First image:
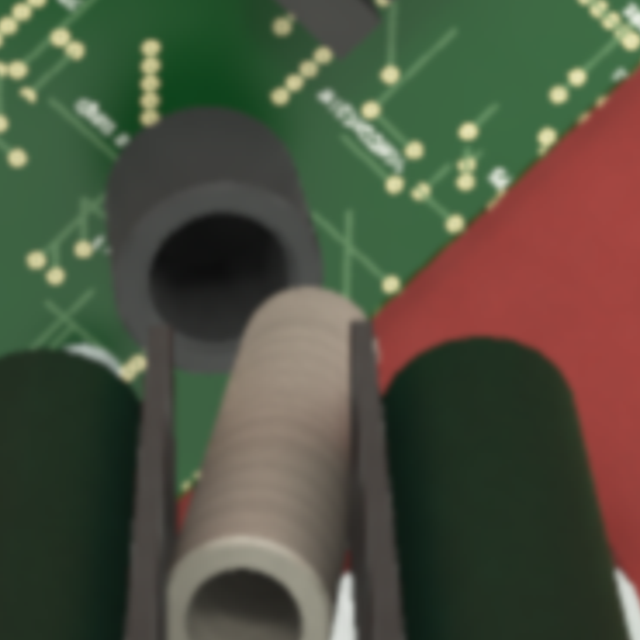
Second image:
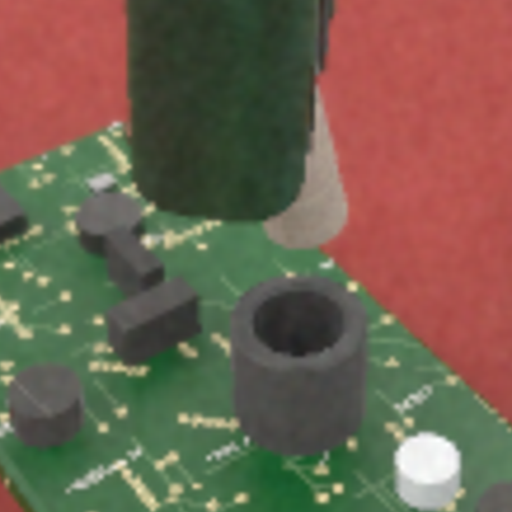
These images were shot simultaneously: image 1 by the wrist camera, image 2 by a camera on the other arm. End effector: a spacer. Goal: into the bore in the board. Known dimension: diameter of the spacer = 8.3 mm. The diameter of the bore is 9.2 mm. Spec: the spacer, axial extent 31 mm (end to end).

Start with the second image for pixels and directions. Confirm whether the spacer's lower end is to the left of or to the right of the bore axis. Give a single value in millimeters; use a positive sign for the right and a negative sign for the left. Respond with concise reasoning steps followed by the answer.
Tip at [305, 214], bore at [299, 318]
Gap along the axis ≈ 9.5 mm
Pushed straight in, it lands at [305, 286]
Its miss has a component of 6.6 px to the right
Scale that way ≈ 10.18 px/mm
Offset = 6.6 / 10.18 = 0.6 mm
=> 0.6
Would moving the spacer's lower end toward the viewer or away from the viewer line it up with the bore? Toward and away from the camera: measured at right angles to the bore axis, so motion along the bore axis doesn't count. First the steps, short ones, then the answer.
The second image: tip at [305, 214], bore at [299, 318]
The first image: tip at [310, 353], bore at [219, 282]
Let g be the gap along the axis, d the offset away from the second image's camera, and s the offset to the right in the second image
s ≈ 0.7 mm
In the second image it looks 9.9 mm out along the axis: 0.71 g + 0.7 d = 9.9
In the first image it looks 4.4 mm across the axis (right is positive): 1.0 d - 0.03 s = 4.4
Solving: g = 9.6 mm, d = 4.4 mm
=> toward
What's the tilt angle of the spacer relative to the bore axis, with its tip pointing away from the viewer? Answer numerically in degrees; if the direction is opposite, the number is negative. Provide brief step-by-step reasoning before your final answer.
Tip at [305, 214]
10 mm back along its center line: [287, 149]
If it were straight, that would be at [304, 131]
The difference has a component of 14.3 px toward the viewer
At about 6.73 px/mm, that's 14.3 / 6.73 = 2.1 mm
Its rear end leans asin(2.1 / 10) = 12° that way, so its tip points away from the viewer
=> 12
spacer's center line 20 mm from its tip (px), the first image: [272, 509]
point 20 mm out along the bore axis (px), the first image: [255, 457]
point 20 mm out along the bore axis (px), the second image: [297, 157]
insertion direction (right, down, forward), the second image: [-0.01, 0.80, 0.60]
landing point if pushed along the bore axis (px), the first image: [289, 277]
